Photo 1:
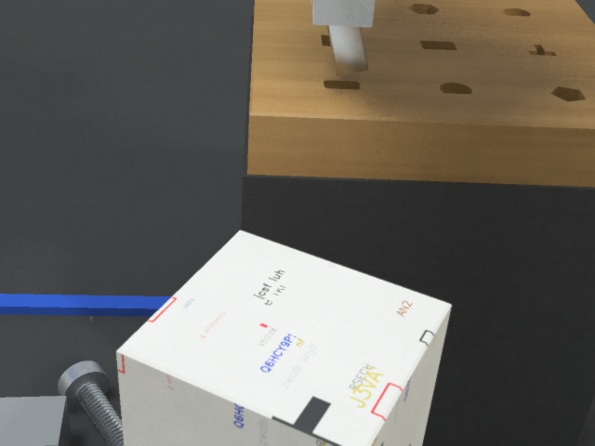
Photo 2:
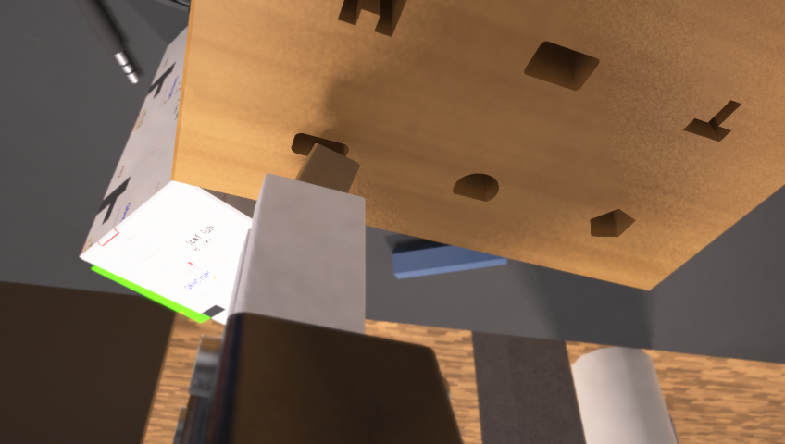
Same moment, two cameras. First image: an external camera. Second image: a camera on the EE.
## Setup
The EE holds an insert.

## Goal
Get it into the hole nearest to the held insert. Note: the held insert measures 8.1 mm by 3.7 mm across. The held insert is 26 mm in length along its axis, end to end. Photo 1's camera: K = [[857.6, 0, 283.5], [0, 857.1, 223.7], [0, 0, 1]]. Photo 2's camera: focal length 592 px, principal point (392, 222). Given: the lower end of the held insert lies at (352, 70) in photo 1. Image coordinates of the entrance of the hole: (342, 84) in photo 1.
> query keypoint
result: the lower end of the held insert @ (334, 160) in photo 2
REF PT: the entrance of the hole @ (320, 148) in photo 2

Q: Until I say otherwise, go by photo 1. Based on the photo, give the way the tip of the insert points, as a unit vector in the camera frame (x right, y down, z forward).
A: [0.21, 0.79, 0.57]

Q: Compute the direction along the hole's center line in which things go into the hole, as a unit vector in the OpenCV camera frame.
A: [-0.05, 0.82, 0.57]

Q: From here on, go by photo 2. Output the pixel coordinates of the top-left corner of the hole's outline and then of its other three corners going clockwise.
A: (296, 131), (350, 145), (342, 165), (289, 151)

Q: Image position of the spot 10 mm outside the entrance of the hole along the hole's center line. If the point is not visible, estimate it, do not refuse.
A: (315, 193)

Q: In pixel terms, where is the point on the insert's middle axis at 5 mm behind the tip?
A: (324, 180)

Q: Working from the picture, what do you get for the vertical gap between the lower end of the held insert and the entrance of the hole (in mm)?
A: 3 mm

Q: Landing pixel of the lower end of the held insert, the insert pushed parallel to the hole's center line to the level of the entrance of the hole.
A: (336, 146)

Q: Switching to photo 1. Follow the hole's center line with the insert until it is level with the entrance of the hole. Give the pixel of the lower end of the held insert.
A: (350, 82)

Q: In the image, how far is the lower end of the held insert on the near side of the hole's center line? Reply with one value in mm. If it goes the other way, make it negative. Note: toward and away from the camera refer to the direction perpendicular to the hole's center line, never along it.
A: -2

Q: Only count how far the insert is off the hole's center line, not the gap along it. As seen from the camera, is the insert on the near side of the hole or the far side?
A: far

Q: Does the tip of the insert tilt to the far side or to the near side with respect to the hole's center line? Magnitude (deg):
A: far side, 3°

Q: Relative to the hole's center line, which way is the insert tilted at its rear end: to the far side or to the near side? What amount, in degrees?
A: near side, 3°

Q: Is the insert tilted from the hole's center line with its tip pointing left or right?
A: right

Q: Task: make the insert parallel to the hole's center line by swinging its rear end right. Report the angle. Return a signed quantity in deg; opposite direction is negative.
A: 15

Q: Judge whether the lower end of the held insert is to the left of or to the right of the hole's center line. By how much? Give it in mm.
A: right, 2 mm

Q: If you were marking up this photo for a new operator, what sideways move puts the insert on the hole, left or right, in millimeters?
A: Left, 2 mm

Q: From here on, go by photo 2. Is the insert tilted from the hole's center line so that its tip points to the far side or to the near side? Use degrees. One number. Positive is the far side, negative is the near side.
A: 2

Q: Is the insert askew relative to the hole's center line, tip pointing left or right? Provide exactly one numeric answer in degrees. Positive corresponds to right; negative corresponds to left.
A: 15

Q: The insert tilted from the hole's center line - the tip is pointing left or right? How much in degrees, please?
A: right, 15°
